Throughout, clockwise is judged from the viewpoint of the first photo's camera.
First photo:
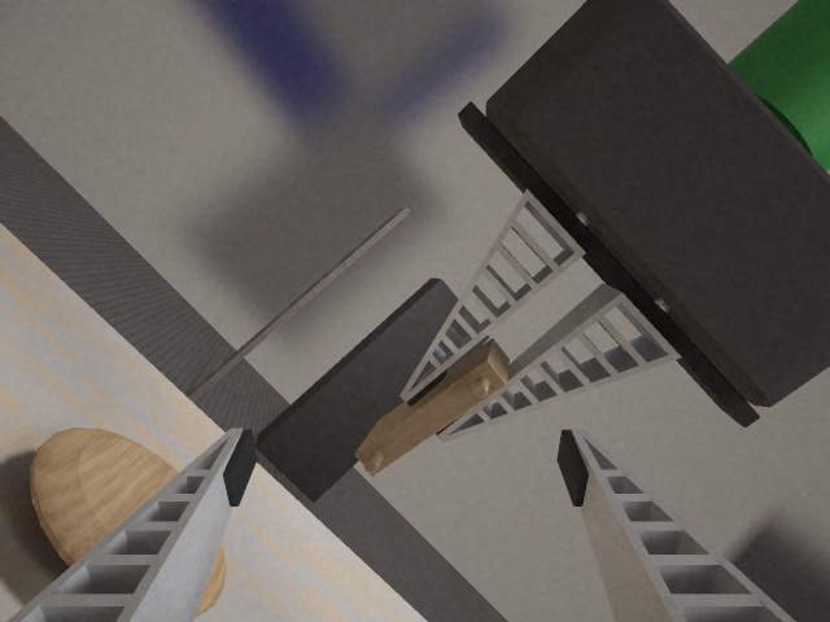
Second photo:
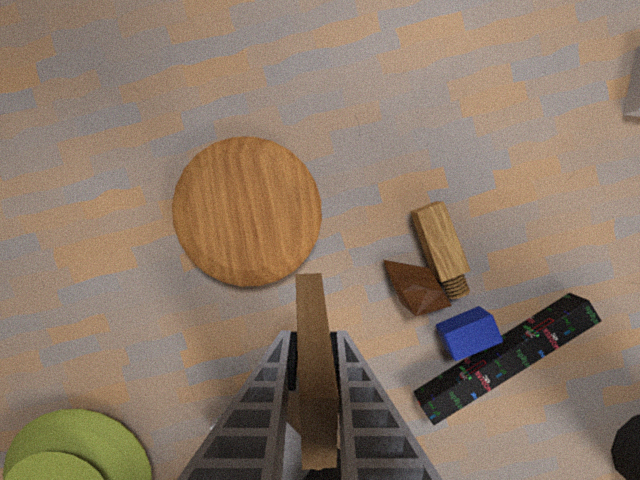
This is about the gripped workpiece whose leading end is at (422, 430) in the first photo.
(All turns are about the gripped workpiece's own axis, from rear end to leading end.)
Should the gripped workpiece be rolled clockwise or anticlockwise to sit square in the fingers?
Anticlockwise
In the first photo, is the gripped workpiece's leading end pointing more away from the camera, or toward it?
Toward
